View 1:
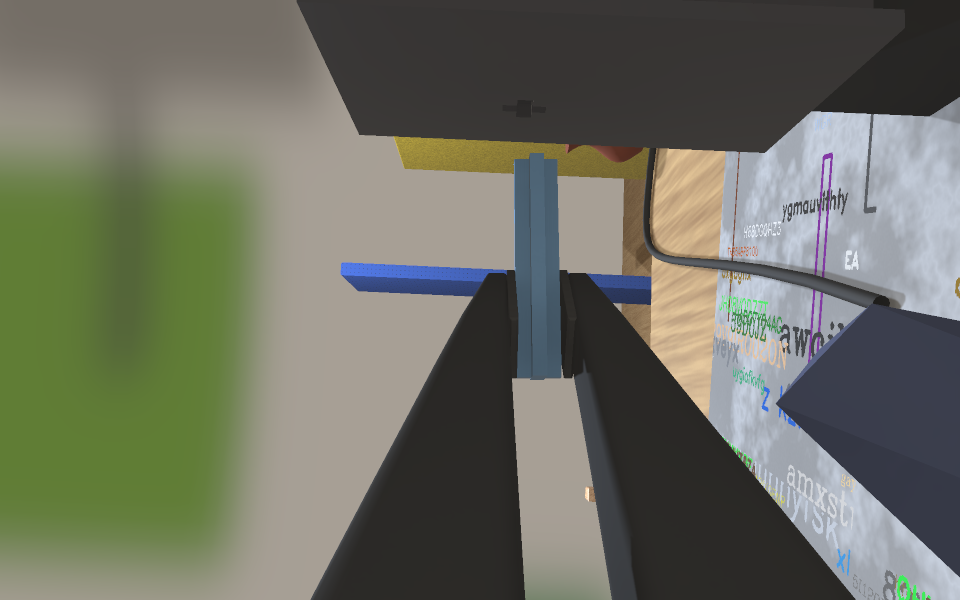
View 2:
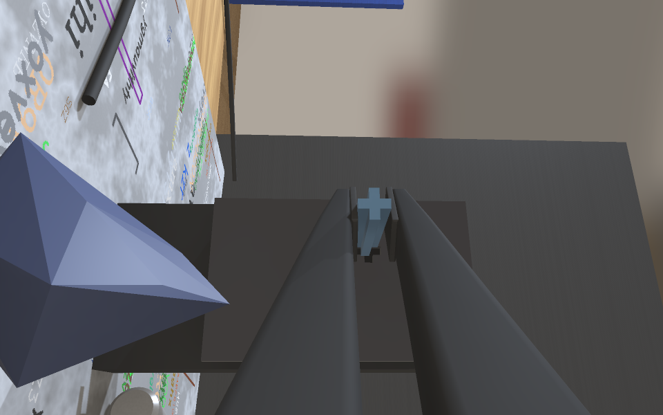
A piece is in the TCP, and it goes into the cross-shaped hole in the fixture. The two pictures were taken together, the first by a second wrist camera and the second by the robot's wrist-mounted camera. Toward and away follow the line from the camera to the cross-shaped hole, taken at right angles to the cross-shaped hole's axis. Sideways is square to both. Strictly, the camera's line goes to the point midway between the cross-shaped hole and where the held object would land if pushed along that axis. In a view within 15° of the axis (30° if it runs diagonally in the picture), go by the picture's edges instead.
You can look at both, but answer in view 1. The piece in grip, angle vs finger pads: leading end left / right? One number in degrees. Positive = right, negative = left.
0
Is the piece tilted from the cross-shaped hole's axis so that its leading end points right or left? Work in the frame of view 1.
Left
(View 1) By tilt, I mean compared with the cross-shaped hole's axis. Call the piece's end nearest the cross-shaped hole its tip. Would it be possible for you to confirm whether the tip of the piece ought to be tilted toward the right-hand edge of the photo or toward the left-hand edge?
It ought to be tilted toward the right-hand edge.
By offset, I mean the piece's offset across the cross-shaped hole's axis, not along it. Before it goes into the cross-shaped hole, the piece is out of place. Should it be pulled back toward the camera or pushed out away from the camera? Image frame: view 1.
Pushed out
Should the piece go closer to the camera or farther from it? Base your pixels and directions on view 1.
Farther
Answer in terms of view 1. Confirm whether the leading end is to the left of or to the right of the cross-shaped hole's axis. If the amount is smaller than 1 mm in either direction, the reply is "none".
Right
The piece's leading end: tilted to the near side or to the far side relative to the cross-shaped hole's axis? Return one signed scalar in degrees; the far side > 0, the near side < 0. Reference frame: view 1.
3
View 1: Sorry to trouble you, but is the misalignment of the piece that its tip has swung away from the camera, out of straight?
Yes
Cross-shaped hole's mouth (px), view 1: (524, 109)
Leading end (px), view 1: (535, 161)
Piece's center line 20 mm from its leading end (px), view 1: (536, 261)
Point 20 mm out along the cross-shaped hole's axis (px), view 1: (520, 208)
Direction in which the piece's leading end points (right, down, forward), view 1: [0.00, -0.98, 0.19]
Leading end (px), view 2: (364, 243)
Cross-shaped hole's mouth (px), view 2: (368, 250)
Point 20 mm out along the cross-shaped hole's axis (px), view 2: (375, 232)
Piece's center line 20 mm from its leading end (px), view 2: (368, 227)
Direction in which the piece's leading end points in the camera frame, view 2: [0.00, 0.30, 0.95]
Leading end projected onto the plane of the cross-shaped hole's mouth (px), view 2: (361, 252)
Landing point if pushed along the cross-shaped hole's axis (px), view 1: (537, 108)
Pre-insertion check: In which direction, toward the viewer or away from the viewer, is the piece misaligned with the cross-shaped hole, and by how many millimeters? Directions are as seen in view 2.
Toward the viewer, 2 mm
